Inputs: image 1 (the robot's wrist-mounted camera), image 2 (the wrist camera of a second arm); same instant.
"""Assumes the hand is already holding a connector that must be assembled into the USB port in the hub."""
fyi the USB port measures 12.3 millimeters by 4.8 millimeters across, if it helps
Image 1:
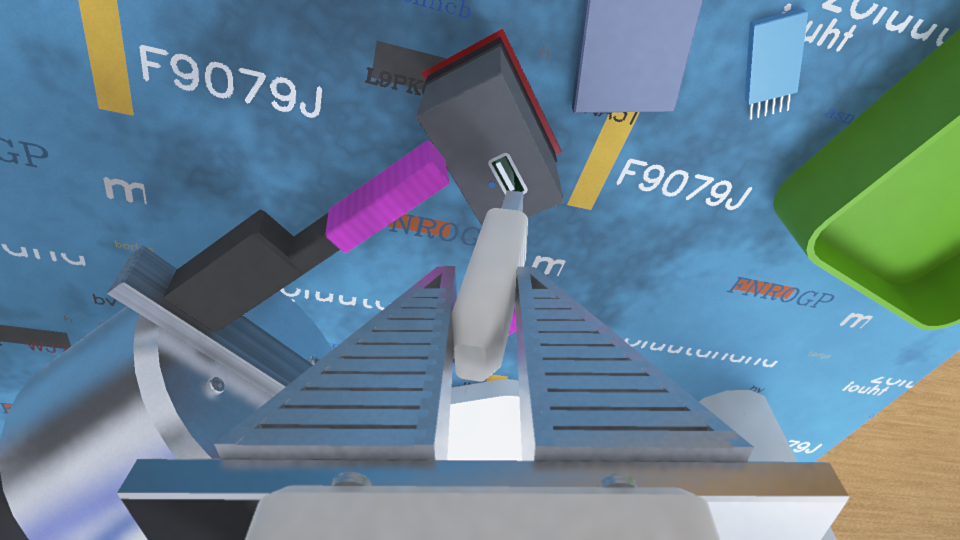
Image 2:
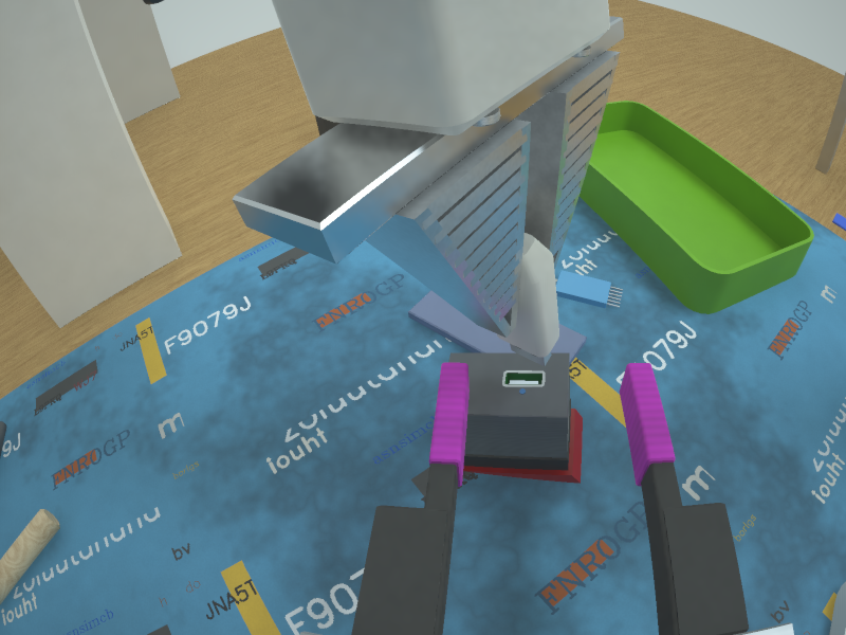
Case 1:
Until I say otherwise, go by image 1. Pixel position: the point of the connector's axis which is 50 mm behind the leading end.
[474, 348]
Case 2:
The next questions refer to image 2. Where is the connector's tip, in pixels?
[531, 352]
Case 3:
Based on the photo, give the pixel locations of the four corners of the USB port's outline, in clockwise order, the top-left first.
[506, 372], [542, 373], [541, 384], [504, 384]
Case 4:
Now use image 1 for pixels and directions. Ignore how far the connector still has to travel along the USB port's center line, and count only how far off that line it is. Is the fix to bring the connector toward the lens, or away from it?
Toward the lens, 3.2 mm.
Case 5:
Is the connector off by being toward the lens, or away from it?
Away from the lens, 3.2 mm.
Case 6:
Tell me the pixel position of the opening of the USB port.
[508, 176]
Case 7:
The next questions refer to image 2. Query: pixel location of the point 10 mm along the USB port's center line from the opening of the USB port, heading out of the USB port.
[521, 360]
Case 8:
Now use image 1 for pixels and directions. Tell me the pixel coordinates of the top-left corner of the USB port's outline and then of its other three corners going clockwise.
[491, 162], [506, 155], [524, 190], [510, 197]
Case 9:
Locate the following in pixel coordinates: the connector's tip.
[514, 209]
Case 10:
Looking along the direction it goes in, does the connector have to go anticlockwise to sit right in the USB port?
Yes
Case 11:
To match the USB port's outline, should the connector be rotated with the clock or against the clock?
against
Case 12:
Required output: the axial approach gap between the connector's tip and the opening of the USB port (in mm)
13.8 mm
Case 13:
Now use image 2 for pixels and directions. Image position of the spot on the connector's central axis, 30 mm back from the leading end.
[521, 299]
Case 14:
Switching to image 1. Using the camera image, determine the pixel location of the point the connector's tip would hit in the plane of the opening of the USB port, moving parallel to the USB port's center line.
[513, 186]
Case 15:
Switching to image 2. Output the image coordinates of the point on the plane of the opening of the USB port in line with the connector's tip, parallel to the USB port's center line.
[534, 379]
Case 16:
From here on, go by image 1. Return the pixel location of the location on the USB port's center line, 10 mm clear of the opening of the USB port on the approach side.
[508, 192]
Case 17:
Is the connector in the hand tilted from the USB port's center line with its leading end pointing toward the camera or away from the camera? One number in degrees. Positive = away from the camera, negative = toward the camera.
-5
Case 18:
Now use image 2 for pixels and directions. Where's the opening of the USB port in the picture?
[523, 378]
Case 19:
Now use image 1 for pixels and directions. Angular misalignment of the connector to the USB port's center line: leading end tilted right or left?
Right
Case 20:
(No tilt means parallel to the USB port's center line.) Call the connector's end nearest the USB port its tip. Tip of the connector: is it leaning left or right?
Right.
